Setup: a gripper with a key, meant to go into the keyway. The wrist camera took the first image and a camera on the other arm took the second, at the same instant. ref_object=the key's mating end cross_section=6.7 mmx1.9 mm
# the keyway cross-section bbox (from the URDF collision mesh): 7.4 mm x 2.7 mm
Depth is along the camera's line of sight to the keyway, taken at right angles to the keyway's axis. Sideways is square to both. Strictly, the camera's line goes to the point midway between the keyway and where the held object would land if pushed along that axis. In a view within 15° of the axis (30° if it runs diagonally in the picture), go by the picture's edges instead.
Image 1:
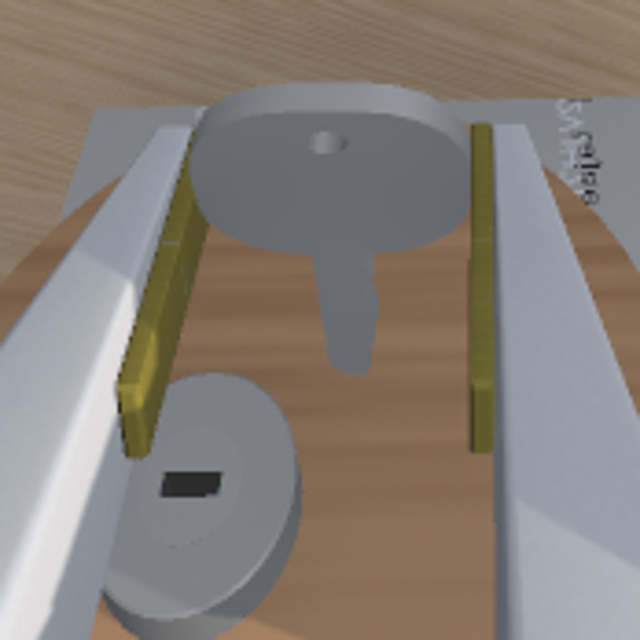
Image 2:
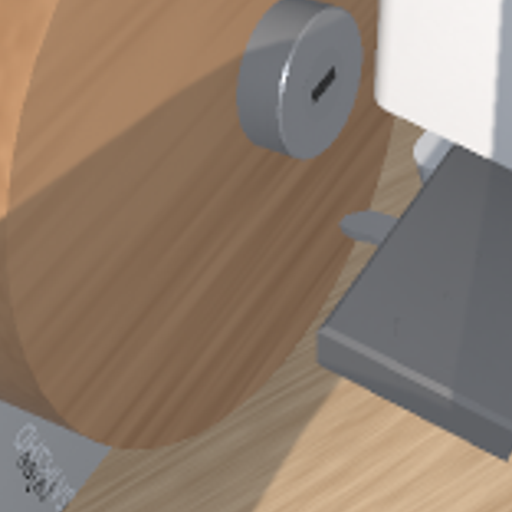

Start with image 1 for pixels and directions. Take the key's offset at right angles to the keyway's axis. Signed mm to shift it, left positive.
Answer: 22.3 mm
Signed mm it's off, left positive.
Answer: -22.3 mm
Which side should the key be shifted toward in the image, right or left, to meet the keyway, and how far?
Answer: Left, 22.3 mm
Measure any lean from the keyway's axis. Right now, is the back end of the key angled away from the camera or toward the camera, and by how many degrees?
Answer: Toward the camera, 5 degrees
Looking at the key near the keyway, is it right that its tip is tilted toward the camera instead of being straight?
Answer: No
